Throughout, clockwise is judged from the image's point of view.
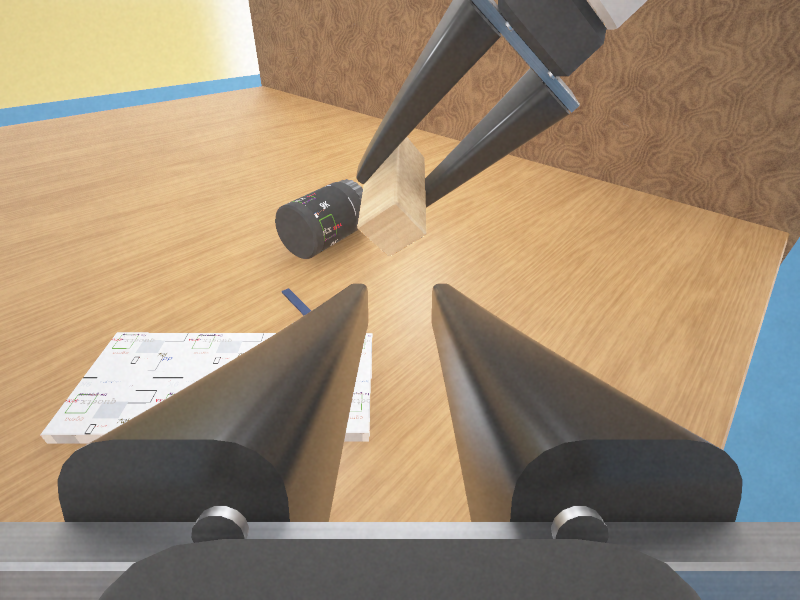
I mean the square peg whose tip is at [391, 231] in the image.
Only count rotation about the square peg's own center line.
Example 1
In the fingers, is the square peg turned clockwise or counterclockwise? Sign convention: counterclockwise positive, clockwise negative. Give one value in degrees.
-11.0
